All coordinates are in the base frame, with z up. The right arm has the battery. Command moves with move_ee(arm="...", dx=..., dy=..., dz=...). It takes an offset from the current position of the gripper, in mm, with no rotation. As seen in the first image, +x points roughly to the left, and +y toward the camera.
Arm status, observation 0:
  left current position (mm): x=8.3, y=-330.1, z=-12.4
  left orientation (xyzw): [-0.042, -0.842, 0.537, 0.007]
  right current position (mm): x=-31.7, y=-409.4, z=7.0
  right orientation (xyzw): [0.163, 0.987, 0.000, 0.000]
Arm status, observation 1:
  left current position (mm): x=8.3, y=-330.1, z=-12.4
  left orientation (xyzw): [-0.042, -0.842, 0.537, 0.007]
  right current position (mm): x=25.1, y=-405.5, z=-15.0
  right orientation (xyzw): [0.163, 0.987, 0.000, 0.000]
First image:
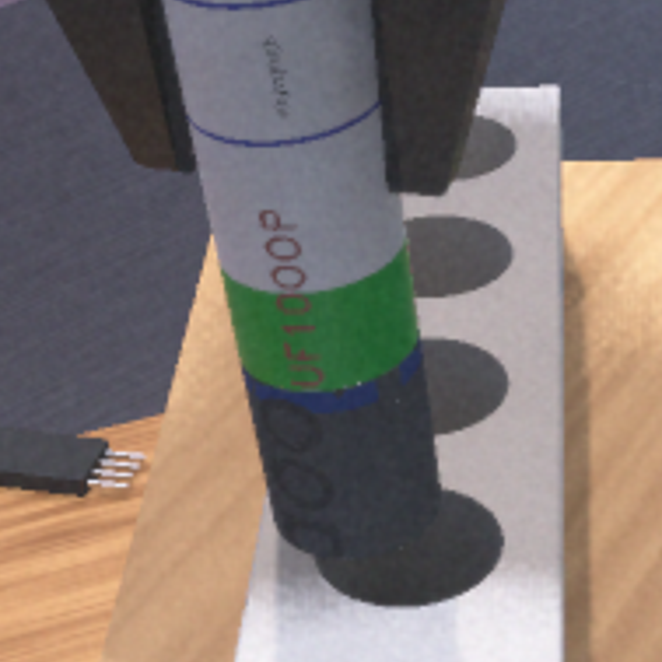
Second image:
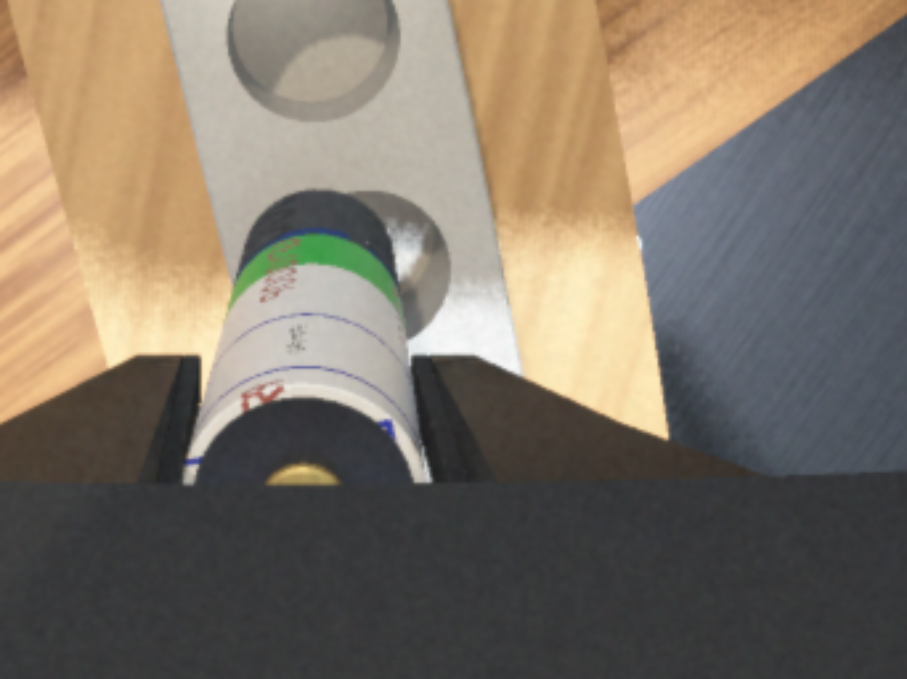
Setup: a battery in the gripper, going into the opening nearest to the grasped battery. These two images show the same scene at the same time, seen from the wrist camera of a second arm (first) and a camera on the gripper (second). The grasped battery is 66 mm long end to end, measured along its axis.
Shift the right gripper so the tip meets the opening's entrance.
move_ee(arm="right", dx=-5.2, dy=3.8, dz=-2.7)

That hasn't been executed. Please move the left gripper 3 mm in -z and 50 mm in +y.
move_ee(arm="left", dx=0.0, dy=50.0, dz=-3.0)
